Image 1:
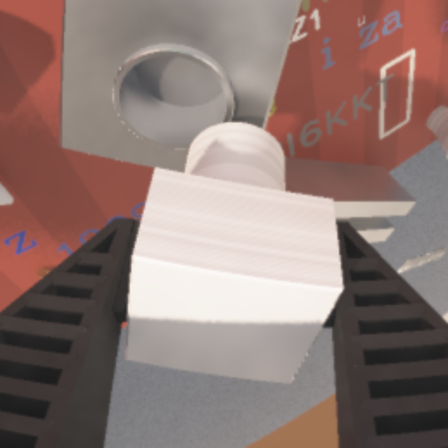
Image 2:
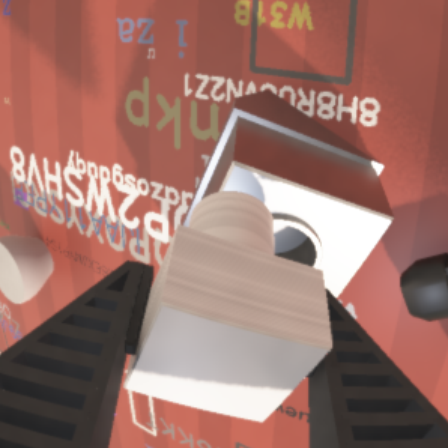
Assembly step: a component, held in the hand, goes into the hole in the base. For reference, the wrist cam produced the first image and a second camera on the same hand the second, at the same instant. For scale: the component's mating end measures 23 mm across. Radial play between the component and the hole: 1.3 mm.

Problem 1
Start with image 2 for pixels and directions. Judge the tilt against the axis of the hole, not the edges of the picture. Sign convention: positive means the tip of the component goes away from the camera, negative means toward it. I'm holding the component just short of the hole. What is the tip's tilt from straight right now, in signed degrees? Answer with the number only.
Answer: -2

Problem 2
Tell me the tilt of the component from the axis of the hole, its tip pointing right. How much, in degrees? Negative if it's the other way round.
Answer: 0

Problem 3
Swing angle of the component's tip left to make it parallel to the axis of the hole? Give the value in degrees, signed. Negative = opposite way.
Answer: 0

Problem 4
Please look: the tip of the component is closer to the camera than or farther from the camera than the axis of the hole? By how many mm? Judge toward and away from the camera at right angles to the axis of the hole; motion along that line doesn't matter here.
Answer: 15.8 mm closer

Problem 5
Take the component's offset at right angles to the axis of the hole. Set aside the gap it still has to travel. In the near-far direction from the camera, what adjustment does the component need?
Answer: Move it farther from the camera.
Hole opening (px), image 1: (172,103)
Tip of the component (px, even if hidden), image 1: (236,155)
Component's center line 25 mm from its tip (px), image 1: (230,230)
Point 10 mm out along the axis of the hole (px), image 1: (165,129)
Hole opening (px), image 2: (274,257)
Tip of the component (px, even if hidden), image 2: (232,220)
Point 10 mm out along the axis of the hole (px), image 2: (275,279)
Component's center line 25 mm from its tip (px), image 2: (226,285)
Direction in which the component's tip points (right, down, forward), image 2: [0.00, -0.47, 0.88]
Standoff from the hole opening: 2.6 mm
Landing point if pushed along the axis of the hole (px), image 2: (232,214)
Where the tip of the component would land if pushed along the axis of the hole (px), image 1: (237,149)
